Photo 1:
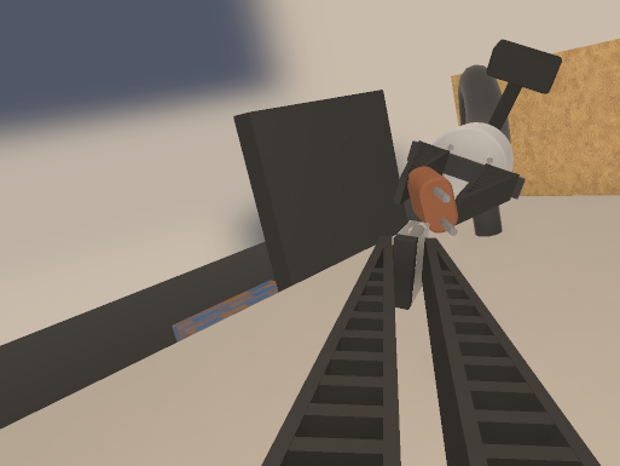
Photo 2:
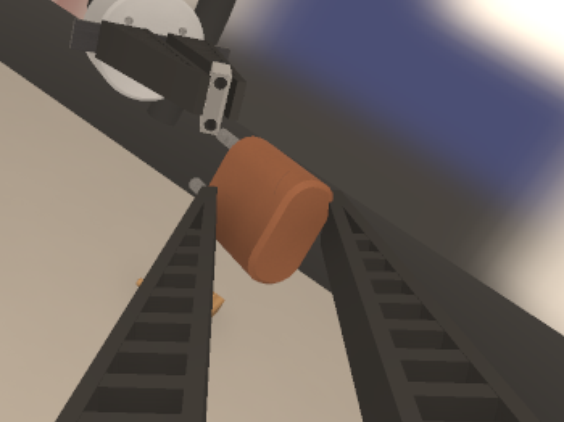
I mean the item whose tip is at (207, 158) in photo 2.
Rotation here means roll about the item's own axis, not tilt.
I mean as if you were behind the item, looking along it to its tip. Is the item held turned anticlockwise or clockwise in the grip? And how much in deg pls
clockwise, 32°
